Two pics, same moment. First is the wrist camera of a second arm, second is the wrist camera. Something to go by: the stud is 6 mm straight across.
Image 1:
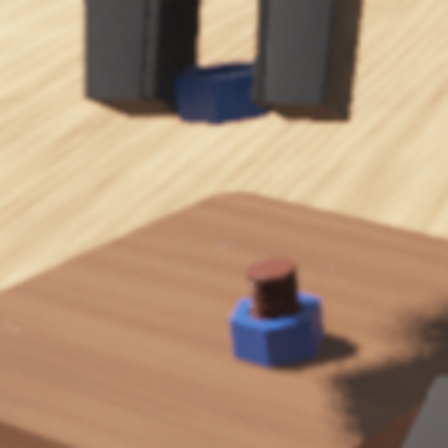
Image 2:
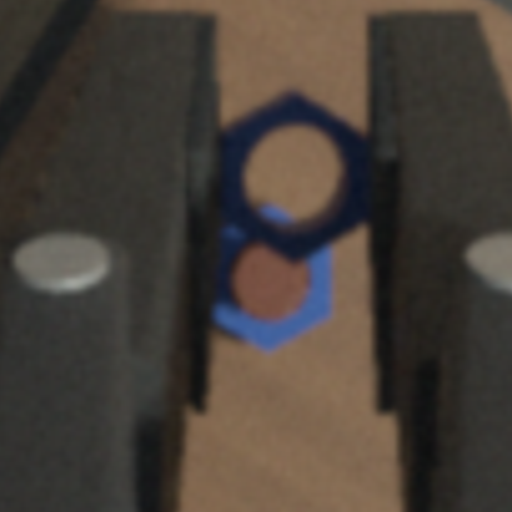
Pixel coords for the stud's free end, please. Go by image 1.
[271, 266]
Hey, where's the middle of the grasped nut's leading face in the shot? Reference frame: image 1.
[231, 115]
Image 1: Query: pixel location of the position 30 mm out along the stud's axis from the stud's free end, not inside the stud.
[244, 18]
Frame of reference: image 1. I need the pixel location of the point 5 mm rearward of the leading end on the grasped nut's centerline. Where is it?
[225, 70]
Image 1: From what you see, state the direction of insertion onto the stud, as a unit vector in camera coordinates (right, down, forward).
[0.03, 0.95, 0.32]
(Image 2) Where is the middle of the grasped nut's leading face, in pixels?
[289, 170]
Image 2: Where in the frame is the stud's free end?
[271, 281]
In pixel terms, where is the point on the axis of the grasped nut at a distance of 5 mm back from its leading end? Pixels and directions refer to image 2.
[296, 178]
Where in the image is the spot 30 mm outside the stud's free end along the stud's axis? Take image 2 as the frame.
[287, 304]
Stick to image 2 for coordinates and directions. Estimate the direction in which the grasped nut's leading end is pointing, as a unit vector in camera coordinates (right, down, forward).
[-0.09, 0.11, 0.99]
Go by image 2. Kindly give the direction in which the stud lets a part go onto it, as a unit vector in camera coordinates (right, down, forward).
[-0.04, 0.22, 0.98]
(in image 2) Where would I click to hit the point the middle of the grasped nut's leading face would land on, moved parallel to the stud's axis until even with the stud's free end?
[278, 169]
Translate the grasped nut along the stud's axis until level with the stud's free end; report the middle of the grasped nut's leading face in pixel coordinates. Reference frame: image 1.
[251, 296]
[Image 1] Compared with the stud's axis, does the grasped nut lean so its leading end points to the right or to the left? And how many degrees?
1° right
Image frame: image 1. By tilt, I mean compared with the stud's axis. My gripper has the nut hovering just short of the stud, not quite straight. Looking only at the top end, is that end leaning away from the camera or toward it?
Away from the camera.
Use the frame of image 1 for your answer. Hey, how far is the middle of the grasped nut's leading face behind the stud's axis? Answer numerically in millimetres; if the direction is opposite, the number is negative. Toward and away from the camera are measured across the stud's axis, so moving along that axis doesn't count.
-8
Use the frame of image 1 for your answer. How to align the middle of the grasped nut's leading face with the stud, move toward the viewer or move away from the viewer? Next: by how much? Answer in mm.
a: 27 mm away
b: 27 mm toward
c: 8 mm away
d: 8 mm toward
c
